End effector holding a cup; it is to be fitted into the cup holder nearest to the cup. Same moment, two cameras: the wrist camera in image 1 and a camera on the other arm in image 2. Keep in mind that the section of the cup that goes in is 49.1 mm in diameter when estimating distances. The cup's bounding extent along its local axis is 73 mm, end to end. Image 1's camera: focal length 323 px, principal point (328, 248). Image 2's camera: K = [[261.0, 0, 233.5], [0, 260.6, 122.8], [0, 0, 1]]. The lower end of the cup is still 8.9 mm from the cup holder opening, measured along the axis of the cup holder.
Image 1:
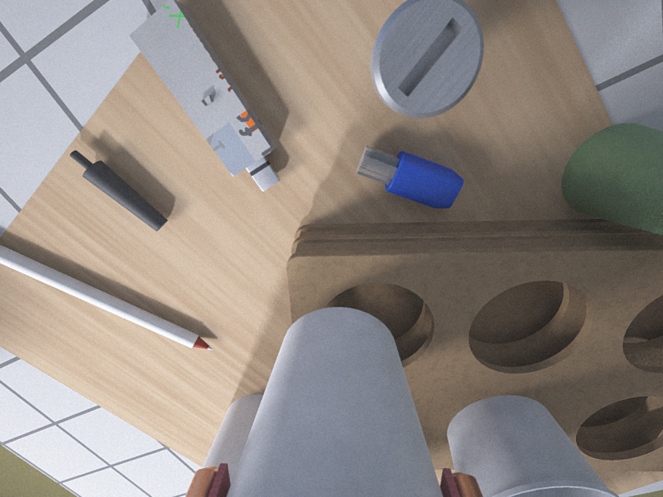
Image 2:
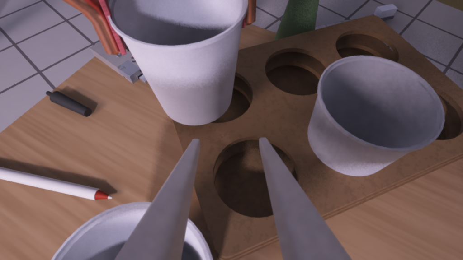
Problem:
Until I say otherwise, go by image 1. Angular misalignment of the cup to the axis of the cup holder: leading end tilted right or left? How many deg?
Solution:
1° right

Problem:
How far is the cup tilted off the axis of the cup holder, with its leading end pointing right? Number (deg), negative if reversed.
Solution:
+1
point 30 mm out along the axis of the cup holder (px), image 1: (383, 386)
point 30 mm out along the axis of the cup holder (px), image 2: (216, 64)
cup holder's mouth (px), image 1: (375, 332)

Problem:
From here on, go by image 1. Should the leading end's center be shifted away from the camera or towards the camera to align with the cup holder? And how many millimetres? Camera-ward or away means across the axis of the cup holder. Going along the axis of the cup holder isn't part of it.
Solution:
2 mm towards

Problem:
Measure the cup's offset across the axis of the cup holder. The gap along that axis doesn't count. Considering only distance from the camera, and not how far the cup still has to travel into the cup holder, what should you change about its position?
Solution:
Move it closer to the camera
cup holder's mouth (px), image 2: (217, 93)
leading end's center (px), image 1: (338, 351)
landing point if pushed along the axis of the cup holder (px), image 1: (338, 337)

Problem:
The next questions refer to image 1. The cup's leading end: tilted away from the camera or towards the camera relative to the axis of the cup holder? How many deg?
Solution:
2° towards

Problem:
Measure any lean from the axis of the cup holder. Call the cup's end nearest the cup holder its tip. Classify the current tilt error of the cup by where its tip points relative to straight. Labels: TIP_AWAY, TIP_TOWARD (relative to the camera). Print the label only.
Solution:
TIP_TOWARD
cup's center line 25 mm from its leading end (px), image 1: (337, 403)
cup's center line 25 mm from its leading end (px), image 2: (192, 70)
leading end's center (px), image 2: (196, 95)
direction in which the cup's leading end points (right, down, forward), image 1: [0.05, -0.47, 0.88]
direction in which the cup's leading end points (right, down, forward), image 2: [-0.01, 0.52, 0.85]
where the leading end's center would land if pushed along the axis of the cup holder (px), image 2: (198, 103)

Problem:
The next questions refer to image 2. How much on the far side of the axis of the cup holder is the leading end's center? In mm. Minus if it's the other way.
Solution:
-7

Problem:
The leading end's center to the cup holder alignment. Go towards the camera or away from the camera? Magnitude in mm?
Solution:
7 mm away
